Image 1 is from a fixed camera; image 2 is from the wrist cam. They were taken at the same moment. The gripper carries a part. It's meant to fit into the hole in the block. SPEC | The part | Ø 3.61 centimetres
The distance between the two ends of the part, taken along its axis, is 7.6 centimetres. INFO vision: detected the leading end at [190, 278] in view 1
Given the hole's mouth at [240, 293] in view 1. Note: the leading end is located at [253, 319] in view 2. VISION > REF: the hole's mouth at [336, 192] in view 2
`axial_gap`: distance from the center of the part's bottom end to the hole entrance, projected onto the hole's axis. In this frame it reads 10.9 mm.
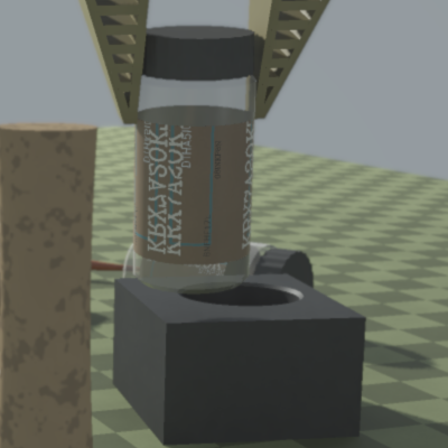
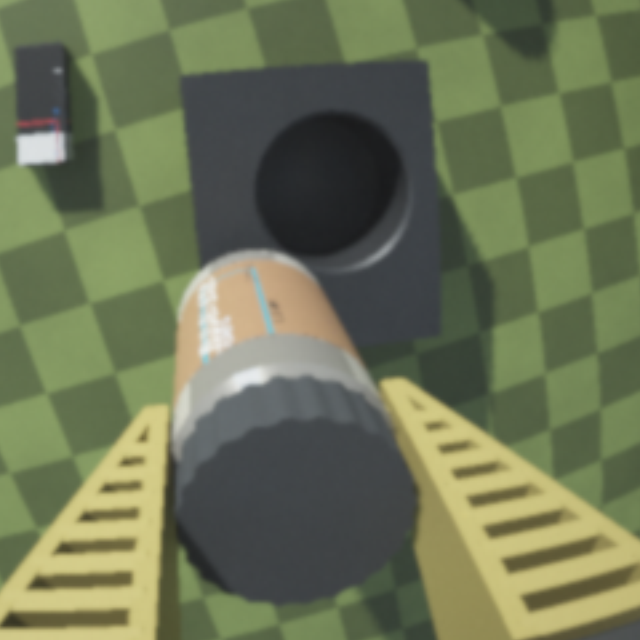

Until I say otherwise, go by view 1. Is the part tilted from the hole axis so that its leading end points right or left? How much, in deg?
right, 0.2°
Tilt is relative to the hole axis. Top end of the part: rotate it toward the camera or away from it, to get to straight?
Away
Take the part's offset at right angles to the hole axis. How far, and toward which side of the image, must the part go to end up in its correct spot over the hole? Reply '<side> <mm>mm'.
right 16mm
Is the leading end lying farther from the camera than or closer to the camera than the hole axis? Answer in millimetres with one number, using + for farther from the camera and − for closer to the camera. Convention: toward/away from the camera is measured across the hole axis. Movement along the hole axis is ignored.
-34
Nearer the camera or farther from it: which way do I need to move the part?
Farther from it.
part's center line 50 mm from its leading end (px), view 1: [194, 119]
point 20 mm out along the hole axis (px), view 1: [242, 234]
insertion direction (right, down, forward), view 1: [-0.01, 0.98, 0.21]
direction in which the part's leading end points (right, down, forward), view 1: [0.01, 0.95, 0.32]
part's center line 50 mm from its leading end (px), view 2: [277, 426]
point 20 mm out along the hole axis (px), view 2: [357, 199]
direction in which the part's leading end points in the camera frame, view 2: [-0.03, -0.37, 0.93]
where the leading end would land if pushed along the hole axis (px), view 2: [248, 308]
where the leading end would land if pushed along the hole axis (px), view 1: [189, 312]
